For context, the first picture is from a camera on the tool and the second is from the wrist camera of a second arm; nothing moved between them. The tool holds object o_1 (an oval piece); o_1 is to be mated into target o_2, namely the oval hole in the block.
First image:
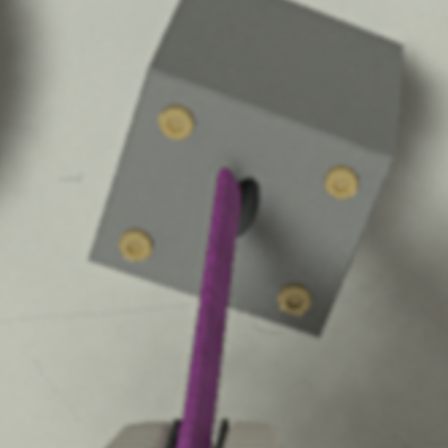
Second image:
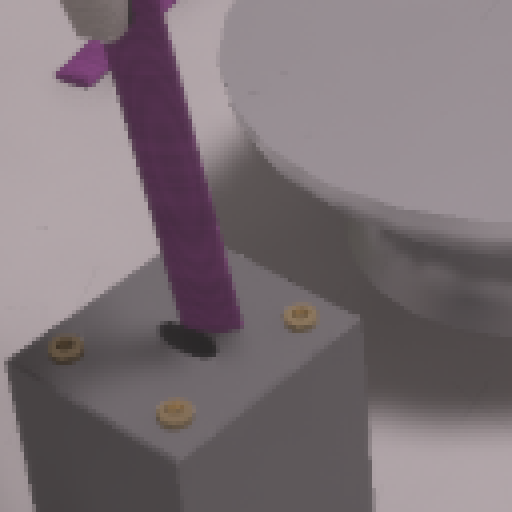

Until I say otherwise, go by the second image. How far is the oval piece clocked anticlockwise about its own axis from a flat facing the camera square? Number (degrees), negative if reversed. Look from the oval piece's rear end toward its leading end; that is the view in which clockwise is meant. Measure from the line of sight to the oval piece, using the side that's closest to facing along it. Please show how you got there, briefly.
Across its leading end, its midline runs from x=185, y=324 to x=240, y=329
Square to the camera, that would run from x=184, y=334 to x=241, y=319
So it's rolled about 30° clockwise
Answer: -30
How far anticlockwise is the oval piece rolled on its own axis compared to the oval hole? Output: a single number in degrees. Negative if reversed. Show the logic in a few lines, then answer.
Across its leading end, its midline runs from x=185, y=324 to x=240, y=329
Matched to the oval hole, that would run from x=192, y=316 to x=233, y=336
So it's rolled about 23° anticlockwise
Answer: 23
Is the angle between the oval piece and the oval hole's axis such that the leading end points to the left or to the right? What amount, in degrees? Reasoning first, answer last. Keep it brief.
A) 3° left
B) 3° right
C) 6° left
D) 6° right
Leading end at x=212, y=326
30 mm back along its center line: x=163, y=140
If it were straight, that would be at x=190, y=135
The difference has a component of 27.3 px to the left
At about 8.56 px/mm, that's 27.3 / 8.56 = 3.2 mm
Its rear end leans asin(3.2 / 30) = 6° that way, so its leading end points to the right
Answer: D
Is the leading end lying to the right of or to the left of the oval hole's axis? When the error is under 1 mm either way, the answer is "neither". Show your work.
Leading end at x=212, y=326, oval hole at x=187, y=340
Gap along the axis ≈ 2.0 mm
Pushed straight in, it lands at x=214, y=338
Its miss has a component of 26.8 px to the right
Scale that way ≈ 7.97 px/mm
Offset = 26.8 / 7.97 = 3.4 mm
Answer: right
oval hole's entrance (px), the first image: x=241, y=208
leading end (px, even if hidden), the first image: x=228, y=193
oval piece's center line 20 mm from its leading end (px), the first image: x=217, y=279
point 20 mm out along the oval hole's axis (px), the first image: x=222, y=280
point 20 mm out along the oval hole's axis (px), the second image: x=171, y=216
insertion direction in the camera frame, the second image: [0.02, 0.80, 0.60]
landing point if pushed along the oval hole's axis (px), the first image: x=230, y=186
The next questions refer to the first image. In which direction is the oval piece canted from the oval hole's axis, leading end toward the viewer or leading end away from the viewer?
toward
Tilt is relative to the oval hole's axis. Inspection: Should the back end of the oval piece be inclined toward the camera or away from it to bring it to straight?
The back end should be inclined 4° toward the camera.
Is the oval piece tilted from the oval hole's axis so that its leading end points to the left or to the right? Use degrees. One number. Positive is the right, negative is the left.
-4
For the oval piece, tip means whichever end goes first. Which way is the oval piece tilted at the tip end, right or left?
Left
